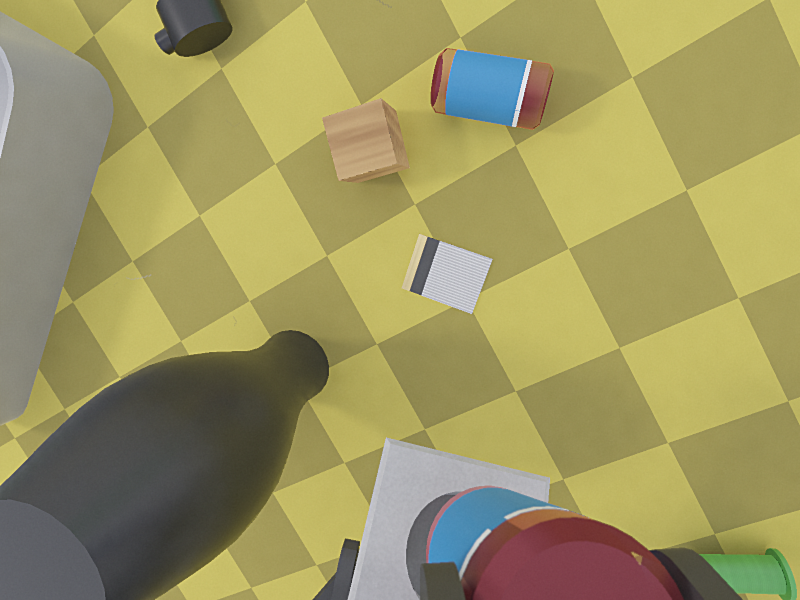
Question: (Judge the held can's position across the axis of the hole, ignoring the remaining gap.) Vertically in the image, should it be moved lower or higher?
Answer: Lower
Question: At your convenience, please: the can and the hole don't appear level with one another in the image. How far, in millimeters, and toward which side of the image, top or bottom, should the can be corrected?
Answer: Toward the bottom, 1.2 mm
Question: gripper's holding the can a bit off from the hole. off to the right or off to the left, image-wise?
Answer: to the right
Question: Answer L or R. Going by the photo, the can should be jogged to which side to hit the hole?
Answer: L
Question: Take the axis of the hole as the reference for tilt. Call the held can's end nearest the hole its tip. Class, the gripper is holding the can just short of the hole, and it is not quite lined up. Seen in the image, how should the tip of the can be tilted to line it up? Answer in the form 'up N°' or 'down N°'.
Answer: down 8°
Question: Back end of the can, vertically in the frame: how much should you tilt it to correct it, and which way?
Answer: 8°, up
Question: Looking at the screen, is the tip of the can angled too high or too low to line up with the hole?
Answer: Too high
